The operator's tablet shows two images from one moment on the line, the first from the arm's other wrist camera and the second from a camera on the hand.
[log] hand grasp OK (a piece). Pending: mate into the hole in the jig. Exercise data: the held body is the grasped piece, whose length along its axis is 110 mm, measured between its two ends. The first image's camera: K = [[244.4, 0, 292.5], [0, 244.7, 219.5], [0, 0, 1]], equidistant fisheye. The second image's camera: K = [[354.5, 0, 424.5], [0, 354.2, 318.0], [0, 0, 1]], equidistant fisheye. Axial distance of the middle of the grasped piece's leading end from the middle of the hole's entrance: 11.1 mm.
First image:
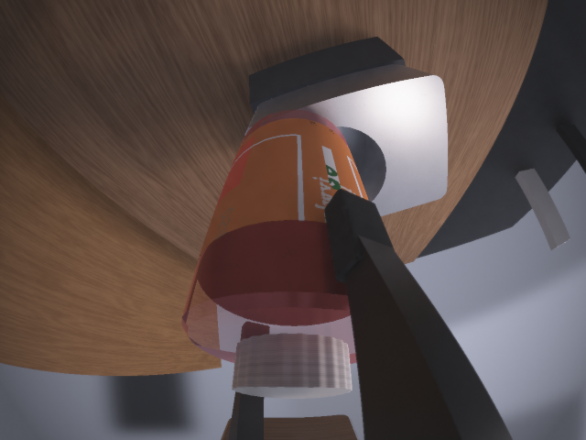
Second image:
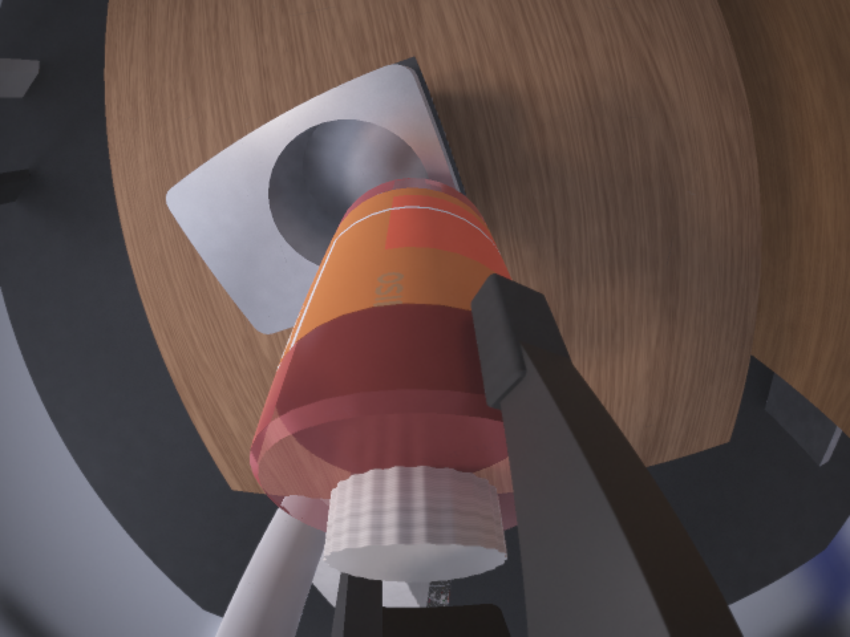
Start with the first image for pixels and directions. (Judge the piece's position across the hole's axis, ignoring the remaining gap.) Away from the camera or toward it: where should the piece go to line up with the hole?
Away from it
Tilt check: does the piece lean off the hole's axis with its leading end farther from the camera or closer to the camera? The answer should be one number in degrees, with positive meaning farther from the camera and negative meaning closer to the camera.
-2
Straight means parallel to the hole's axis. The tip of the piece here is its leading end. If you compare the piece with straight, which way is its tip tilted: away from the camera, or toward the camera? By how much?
Toward the camera, 2 degrees
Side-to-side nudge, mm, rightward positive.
22 mm
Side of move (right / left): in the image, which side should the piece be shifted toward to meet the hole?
Right
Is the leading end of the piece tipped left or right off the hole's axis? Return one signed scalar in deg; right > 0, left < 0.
2
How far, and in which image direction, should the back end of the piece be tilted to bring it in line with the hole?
2° to the right
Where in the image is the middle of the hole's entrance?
(335,177)
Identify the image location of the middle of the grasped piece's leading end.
(294,160)
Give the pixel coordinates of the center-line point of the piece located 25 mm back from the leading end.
(294,187)
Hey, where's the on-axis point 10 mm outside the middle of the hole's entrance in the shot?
(338,185)
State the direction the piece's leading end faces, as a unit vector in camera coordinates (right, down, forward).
[0.01, -0.69, 0.73]
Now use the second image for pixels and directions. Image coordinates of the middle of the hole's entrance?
(347,202)
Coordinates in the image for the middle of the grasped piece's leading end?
(412,251)
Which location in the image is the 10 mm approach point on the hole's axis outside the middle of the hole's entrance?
(342,212)
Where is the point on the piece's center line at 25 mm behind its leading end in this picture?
(412,285)
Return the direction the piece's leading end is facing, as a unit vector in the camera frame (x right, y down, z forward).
[-0.03, -0.60, 0.80]
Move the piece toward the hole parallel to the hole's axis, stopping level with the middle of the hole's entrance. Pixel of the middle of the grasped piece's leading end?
(413,238)
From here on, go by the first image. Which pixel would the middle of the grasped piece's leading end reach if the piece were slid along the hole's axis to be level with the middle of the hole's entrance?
(293,152)
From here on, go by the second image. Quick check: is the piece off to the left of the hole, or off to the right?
It's off to the right.
